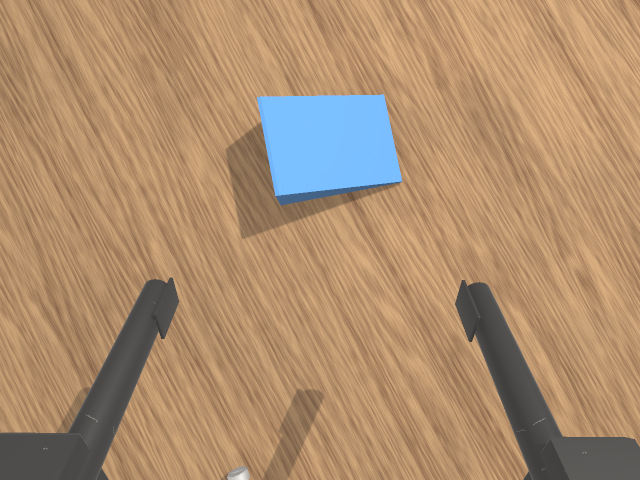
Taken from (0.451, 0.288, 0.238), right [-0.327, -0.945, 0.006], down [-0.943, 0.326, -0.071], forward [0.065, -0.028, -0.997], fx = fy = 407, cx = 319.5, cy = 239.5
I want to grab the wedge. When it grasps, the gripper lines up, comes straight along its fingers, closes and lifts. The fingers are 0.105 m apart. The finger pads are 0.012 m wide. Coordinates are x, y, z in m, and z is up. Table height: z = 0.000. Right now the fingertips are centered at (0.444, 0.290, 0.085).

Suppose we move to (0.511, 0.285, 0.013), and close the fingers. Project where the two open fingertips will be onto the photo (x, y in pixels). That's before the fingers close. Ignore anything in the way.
(193, 166) and (380, 168)

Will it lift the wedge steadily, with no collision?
No
